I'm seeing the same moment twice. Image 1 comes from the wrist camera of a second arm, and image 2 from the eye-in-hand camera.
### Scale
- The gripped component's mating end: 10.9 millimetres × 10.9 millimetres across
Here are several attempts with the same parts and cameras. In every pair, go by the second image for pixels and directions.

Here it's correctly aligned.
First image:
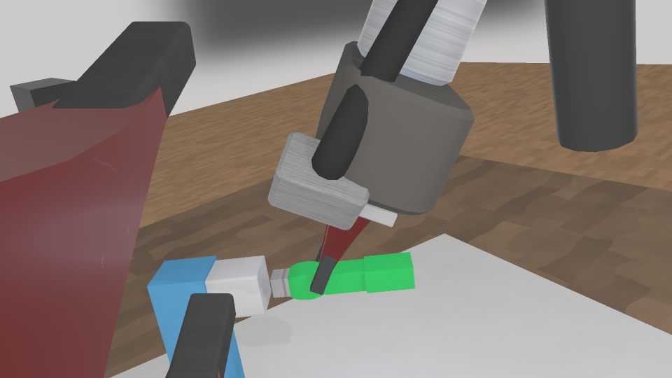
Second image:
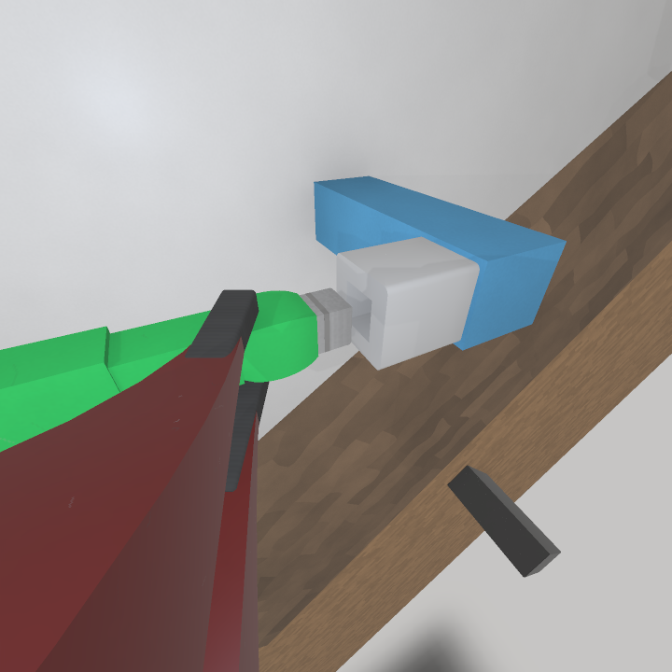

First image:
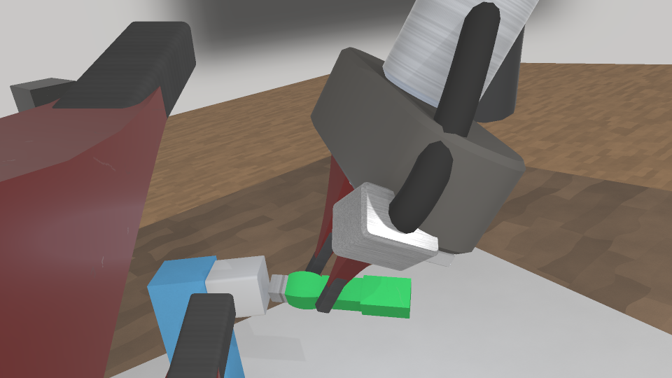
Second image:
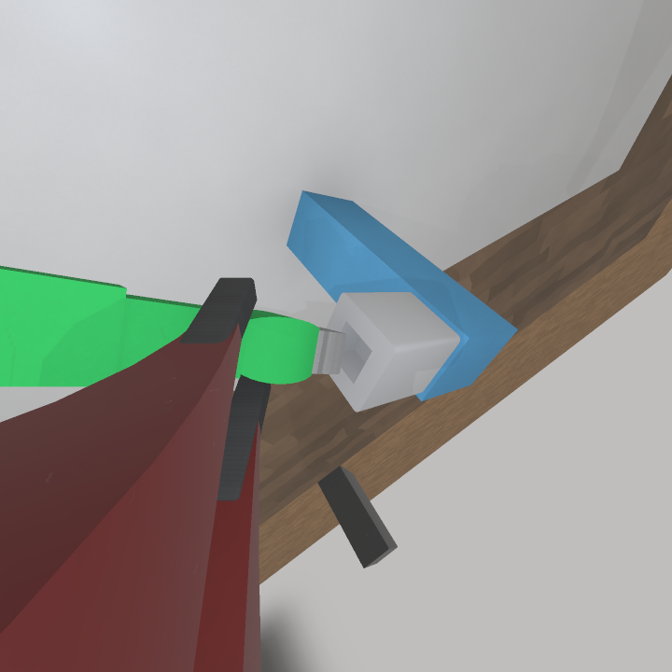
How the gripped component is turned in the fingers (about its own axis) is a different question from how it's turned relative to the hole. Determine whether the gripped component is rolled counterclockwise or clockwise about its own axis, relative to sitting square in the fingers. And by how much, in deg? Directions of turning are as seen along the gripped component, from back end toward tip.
Counterclockwise, 21 degrees
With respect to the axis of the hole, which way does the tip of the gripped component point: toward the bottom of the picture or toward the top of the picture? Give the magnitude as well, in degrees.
Down, 10 degrees
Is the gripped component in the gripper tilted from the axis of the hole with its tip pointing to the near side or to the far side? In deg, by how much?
Far side, 2 degrees
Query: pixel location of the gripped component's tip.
(331,350)
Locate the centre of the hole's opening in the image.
(349,352)

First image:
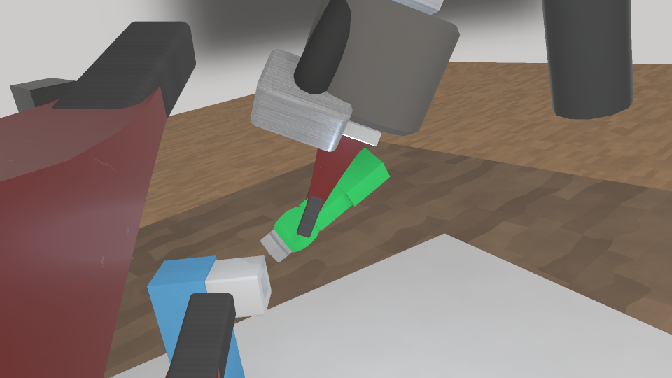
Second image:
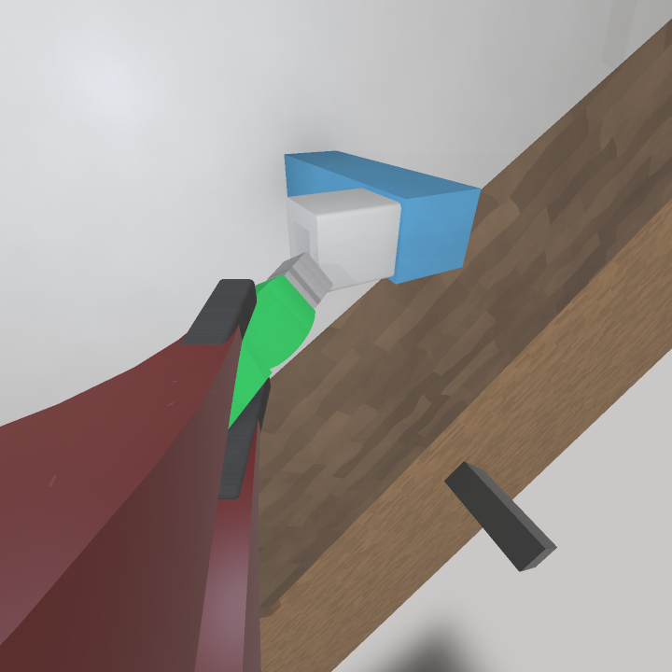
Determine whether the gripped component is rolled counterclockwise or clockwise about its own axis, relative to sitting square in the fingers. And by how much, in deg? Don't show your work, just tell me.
Counterclockwise, 32 degrees
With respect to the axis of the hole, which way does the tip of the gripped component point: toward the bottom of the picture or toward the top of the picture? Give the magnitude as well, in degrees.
Up, 30 degrees
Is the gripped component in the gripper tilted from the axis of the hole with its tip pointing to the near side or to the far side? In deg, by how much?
Far side, 19 degrees
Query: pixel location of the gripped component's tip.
(308,271)
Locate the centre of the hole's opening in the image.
(302,245)

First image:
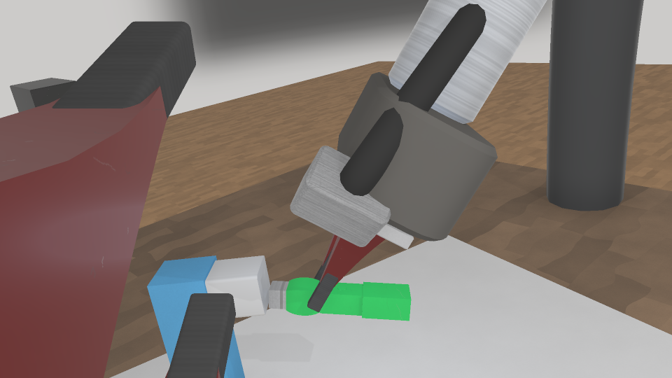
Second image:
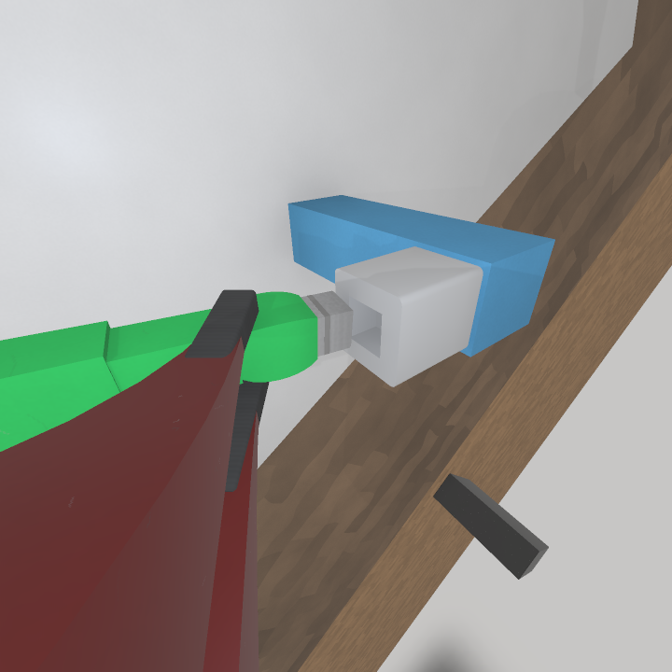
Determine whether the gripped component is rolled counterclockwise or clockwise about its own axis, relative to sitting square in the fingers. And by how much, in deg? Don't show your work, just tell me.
0 degrees
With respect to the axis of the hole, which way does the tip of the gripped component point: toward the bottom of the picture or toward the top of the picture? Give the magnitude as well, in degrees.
Down, 7 degrees
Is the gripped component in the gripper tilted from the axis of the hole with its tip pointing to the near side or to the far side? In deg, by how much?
Near side, 6 degrees
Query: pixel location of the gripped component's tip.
(342,318)
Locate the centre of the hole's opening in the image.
(364,326)
